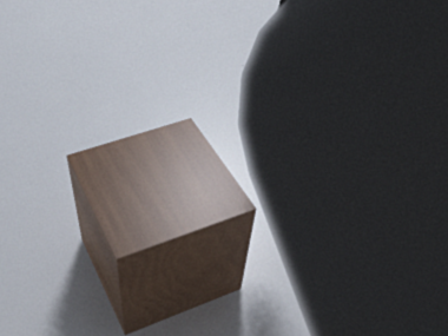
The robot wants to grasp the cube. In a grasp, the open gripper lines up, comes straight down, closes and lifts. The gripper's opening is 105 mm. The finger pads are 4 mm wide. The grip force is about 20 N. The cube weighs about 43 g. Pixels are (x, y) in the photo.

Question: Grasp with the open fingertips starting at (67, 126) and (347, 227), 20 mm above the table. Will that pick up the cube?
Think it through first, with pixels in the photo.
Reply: Way in: clear.
The fingers overlap it by 21 mm from their tips.
They meet a corner or a slope.
That's too steep for friction to hold.
Answer: No
